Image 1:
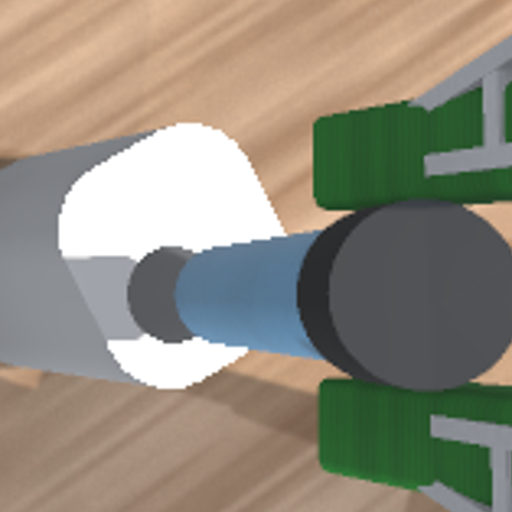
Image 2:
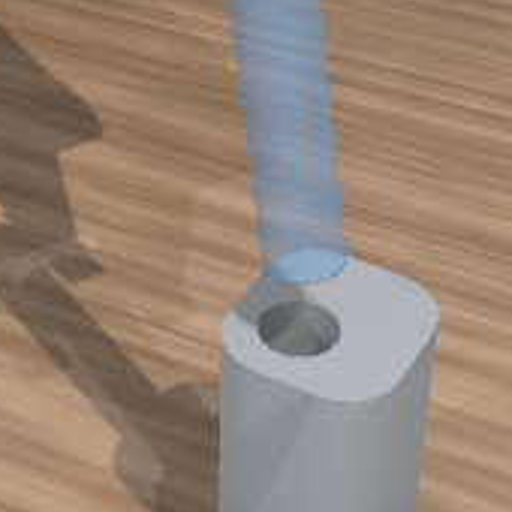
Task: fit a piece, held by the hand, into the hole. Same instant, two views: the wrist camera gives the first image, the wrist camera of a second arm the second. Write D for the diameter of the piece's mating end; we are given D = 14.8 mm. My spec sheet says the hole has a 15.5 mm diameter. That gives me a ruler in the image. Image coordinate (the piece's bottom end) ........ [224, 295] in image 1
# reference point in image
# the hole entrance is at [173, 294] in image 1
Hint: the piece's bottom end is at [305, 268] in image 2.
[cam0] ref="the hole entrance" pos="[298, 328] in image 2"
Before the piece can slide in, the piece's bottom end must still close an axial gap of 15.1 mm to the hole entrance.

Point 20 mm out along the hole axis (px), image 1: [234, 295]
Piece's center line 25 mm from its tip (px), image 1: [263, 295]
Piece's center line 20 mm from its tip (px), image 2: [293, 165]
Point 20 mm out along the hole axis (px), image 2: [303, 243]
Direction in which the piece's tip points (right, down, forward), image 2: [0.14, 0.93, 0.34]
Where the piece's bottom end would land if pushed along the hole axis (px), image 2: [301, 331]
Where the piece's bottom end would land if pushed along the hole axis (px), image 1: [179, 294]
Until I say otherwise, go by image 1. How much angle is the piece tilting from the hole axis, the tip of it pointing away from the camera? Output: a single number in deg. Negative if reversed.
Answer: 15.6
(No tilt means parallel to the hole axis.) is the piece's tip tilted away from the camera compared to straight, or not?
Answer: yes
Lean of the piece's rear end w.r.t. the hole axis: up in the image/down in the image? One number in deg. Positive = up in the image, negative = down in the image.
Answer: 0.2
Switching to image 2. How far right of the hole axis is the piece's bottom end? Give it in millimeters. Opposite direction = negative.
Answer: 1
